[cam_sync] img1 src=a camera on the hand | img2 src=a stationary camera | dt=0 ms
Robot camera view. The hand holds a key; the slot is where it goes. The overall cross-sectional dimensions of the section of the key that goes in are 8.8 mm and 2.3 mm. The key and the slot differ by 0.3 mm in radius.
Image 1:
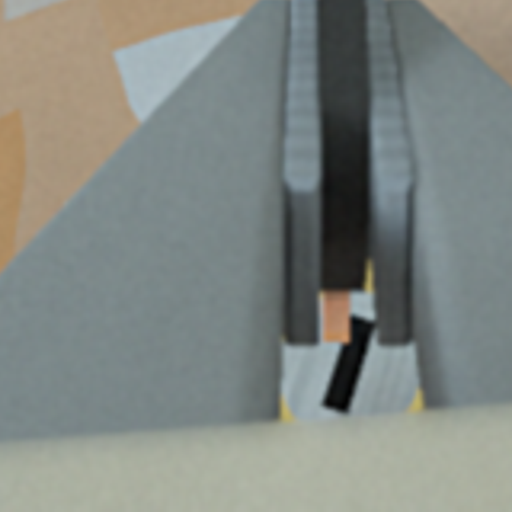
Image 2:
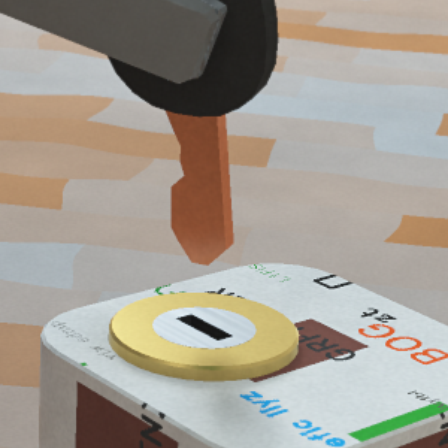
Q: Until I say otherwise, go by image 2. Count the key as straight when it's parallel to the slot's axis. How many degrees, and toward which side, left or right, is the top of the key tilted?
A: 6.8 degrees, left
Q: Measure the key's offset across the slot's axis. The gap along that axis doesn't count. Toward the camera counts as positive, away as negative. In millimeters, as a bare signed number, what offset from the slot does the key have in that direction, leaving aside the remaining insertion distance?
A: -0.7
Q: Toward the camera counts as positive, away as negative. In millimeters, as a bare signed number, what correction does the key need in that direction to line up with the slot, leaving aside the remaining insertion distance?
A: 0.7
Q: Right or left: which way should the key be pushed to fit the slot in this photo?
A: It should be pushed to the right.
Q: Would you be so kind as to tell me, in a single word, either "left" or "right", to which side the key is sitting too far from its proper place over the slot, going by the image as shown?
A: left
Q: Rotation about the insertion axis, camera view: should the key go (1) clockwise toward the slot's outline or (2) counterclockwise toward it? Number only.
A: 1
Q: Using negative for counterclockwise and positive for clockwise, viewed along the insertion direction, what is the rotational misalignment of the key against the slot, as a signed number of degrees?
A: -20.6°
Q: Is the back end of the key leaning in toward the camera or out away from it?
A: toward
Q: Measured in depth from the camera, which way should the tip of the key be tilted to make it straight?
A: Toward the camera
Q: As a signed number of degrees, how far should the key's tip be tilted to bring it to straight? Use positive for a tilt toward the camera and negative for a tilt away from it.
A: +5.7°
